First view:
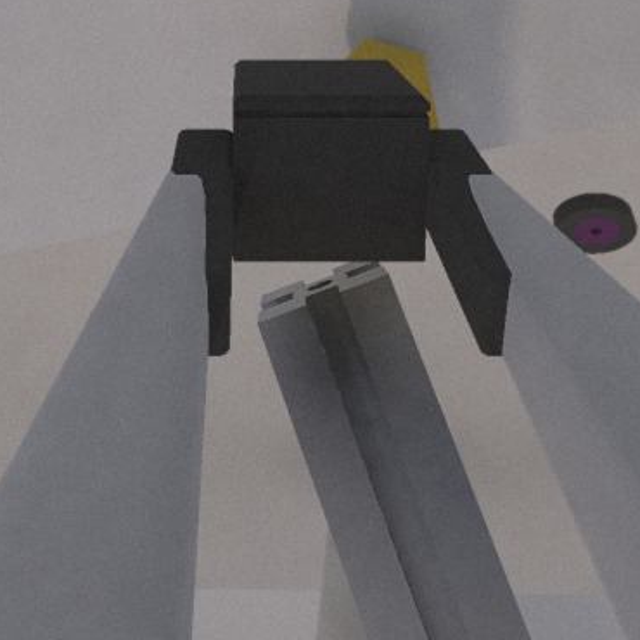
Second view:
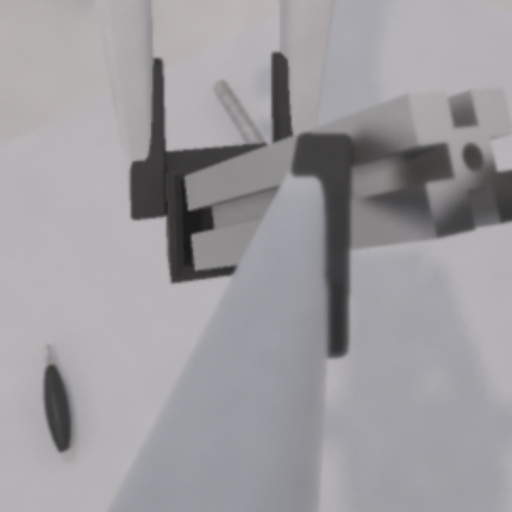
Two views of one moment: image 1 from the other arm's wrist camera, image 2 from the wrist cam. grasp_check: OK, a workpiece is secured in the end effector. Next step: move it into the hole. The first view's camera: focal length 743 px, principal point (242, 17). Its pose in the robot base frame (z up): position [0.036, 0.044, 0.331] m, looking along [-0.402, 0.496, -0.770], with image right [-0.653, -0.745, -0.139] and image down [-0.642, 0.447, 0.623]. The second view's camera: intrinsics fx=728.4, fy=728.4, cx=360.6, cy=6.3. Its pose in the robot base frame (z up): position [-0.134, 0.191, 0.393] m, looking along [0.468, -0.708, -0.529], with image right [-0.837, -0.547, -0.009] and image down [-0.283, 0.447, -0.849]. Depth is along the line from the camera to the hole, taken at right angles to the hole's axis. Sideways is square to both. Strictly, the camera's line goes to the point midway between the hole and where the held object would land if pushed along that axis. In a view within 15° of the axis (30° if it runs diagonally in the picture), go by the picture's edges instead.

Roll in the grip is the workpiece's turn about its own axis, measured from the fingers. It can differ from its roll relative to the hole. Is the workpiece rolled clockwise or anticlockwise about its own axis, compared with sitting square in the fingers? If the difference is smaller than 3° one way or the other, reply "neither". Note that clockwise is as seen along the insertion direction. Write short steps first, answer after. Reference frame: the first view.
Across its tip, its midline runs from (259, 308) to (380, 262)
Square in the fingers, that would run from (260, 310) to (377, 261)
So it's rolled about 13° anticlockwise
Answer: anticlockwise
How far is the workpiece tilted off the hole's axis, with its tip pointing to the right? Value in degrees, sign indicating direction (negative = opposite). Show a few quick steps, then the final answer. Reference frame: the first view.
Tip at (320, 285)
30 mm back along its center line: (394, 485)
If it were straight, that would be at (317, 461)
The difference has a component of 74.4 px to the right
At about 6.56 px/mm, that's 74.4 / 6.56 = 11.3 mm
Its back end leans asin(11.3 / 30) = 22° that way, so its tip points to the left
Answer: -22
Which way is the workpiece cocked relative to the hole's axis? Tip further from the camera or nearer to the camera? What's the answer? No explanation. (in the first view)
further
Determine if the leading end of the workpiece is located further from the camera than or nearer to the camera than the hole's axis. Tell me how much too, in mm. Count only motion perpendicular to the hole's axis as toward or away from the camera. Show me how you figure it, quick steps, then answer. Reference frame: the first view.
The first view: tip at (320, 285), hole at (319, 224)
The second view: tip at (231, 215), hole at (227, 220)
Let g be the gap along the axis, d the offset away from the first view's camera, and s the offset to the right in the first view
s ≈ 0.3 mm
In the first view it looks 9.2 mm out along the axis: 0.92 g - 0.39 d = 9.2
In the second view it looks -0.5 mm out along the axis: 0.29 g + 0.92 d + 0.25 s = -0.5
Solving: g = 8.6 mm, d = -3.3 mm
Answer: nearer, 3.3 mm
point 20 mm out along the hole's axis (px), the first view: (317, 341)
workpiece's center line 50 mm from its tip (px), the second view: (359, 184)
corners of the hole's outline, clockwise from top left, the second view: (181, 181), (269, 172), (271, 257), (184, 269)
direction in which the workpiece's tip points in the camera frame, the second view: [-0.58, 0.32, 0.75]
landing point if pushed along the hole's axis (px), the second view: (226, 206)
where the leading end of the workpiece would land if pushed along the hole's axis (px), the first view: (320, 232)
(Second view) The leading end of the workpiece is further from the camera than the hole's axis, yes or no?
no
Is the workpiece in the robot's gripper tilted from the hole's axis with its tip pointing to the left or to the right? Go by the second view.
left
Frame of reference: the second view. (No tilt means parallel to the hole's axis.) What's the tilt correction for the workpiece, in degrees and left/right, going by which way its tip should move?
26° right
